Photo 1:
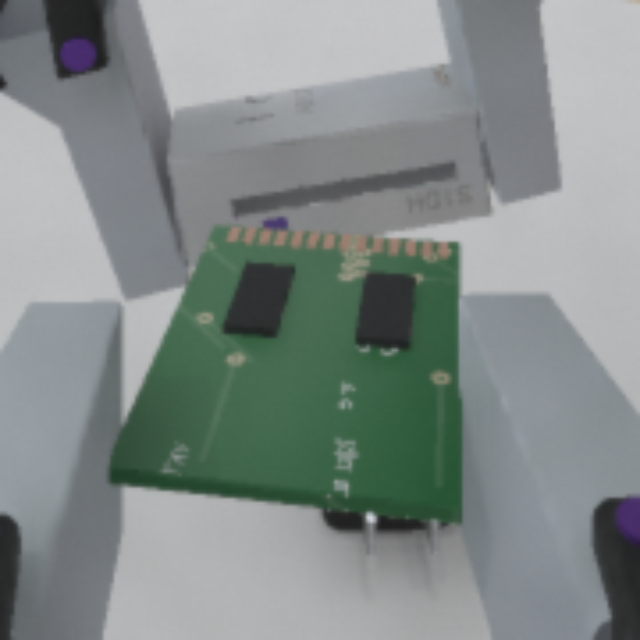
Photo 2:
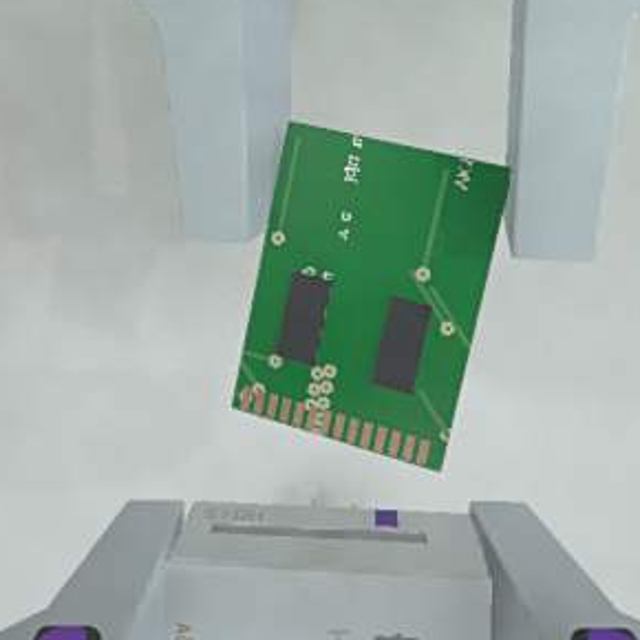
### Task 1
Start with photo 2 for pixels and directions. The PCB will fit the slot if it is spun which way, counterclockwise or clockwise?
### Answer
counterclockwise

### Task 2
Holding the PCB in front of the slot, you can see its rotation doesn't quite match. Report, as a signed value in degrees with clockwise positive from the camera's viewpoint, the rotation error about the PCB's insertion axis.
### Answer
+8.1 degrees

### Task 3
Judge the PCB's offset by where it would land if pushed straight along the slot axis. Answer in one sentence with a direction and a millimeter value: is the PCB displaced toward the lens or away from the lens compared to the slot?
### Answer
It is displaced 1.9 mm toward the lens.

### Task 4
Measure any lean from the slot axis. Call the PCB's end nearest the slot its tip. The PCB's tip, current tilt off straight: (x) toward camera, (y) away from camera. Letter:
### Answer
y

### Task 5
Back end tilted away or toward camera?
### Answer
toward

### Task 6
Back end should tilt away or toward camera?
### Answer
away

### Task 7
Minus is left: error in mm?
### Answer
2.4 mm

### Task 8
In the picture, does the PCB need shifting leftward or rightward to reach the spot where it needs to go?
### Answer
It needs shifting leftward.

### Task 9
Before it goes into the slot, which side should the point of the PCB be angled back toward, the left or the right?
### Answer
It should be angled back toward the right.
